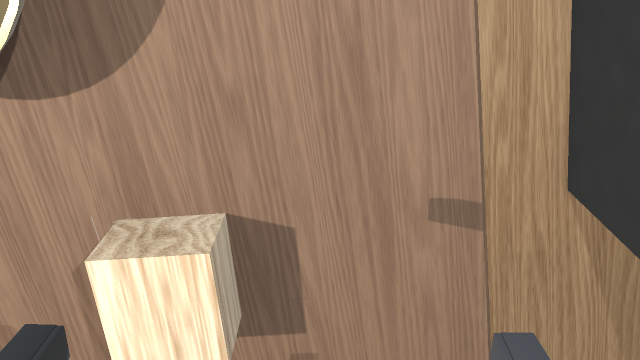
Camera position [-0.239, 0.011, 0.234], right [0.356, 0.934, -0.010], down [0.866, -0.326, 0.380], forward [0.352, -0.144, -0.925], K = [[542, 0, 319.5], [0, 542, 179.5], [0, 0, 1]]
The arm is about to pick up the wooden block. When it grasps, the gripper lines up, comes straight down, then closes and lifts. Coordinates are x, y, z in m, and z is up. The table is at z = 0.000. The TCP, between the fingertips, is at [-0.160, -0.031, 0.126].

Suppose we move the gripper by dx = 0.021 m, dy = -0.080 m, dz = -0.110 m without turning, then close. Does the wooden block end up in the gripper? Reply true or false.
true

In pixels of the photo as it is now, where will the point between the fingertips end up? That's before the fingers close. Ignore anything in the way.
[157, 270]

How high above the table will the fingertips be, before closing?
0.016 m

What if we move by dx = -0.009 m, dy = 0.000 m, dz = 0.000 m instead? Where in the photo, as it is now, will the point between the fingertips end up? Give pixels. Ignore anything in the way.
[264, 315]

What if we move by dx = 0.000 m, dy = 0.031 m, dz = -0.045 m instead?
[380, 222]
